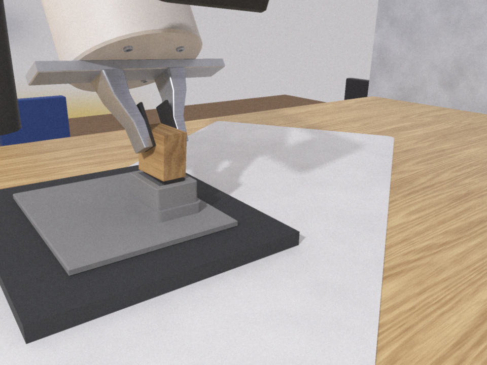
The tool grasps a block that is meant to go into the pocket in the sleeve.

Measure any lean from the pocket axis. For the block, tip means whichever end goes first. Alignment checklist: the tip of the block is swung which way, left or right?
left

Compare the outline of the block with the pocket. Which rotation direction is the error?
Counterclockwise

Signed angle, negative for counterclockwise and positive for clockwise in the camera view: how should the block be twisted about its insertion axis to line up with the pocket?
8°

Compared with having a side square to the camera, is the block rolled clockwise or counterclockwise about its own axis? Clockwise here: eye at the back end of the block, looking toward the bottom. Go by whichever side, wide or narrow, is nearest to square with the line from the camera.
Counterclockwise
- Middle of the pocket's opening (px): [162, 176]
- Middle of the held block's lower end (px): [161, 172]
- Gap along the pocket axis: 2.4 mm
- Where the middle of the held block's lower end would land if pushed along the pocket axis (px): [162, 176]
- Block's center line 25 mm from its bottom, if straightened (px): [160, 131]
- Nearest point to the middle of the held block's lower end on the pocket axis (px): [162, 172]
